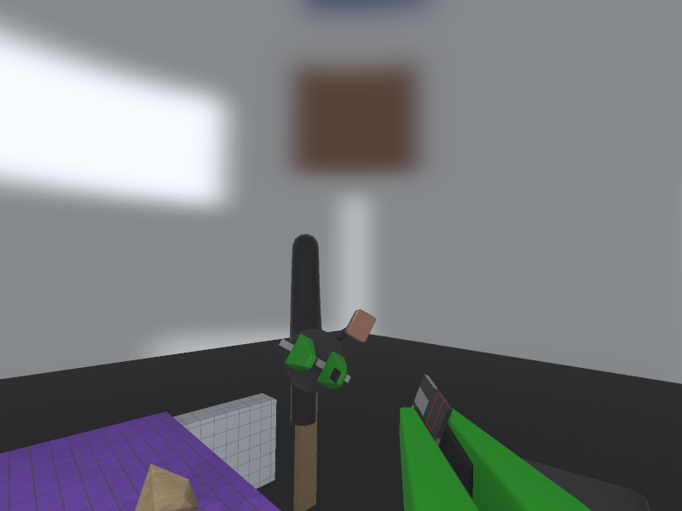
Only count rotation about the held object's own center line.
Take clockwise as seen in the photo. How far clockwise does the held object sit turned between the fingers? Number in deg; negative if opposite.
20

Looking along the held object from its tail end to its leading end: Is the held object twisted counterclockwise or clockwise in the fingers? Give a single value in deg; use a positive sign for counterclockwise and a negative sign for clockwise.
-20
